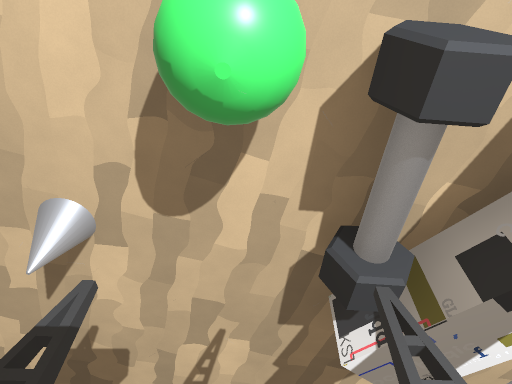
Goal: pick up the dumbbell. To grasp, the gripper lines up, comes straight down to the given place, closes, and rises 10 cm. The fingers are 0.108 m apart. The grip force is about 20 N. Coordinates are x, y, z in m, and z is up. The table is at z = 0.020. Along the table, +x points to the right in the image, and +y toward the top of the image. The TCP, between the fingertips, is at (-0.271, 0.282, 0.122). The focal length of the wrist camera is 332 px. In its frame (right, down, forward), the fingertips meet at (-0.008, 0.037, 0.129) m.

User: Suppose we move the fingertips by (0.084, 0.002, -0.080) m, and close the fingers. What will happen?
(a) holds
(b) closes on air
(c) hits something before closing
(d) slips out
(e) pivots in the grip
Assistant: a

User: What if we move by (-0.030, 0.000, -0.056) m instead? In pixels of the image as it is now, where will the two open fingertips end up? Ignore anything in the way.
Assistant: (85, 197) and (289, 201)

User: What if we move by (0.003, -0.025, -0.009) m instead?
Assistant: (126, 303) and (363, 309)

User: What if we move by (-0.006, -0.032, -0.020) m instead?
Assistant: (119, 293) and (338, 298)

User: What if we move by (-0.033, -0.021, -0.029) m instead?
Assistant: (68, 263) and (283, 267)
